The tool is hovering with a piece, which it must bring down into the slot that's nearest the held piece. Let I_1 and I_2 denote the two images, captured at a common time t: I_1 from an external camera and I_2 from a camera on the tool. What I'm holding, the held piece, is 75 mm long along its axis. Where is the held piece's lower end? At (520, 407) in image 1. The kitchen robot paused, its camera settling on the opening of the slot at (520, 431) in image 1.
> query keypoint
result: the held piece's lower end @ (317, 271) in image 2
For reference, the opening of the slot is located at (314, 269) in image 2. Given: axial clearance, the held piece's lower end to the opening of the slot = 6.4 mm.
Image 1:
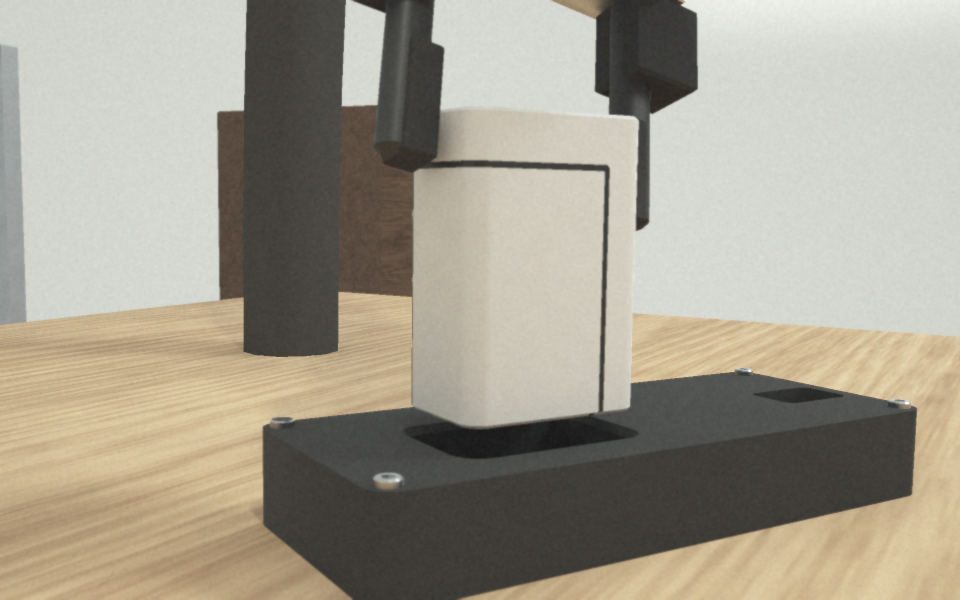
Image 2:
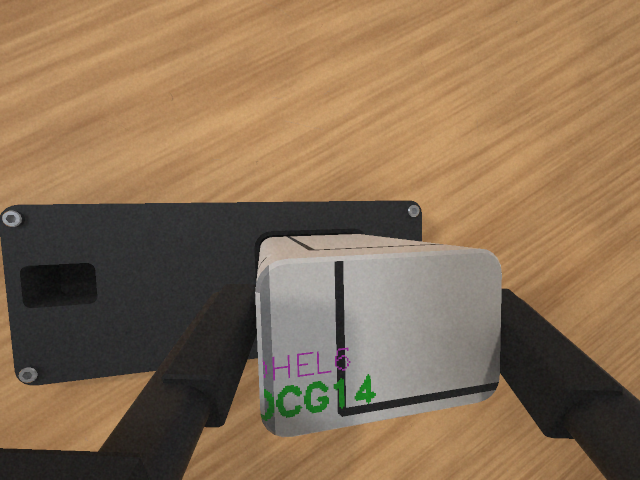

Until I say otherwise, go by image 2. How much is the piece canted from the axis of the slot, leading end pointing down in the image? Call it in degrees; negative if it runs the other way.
0
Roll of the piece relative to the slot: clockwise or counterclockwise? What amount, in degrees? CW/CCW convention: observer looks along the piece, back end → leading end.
0°
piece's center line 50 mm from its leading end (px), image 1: (524, 214)
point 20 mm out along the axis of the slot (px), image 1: (521, 355)
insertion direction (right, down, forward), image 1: [-0.01, 0.99, 0.10]
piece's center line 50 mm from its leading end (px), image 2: (351, 302)
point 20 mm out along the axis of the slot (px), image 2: (323, 277)
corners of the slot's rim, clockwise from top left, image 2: (258, 235), (365, 232), (366, 299), (261, 309)
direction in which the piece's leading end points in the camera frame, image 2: [-0.20, -0.06, 0.98]
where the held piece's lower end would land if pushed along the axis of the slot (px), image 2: (315, 269)
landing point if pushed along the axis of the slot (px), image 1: (520, 431)
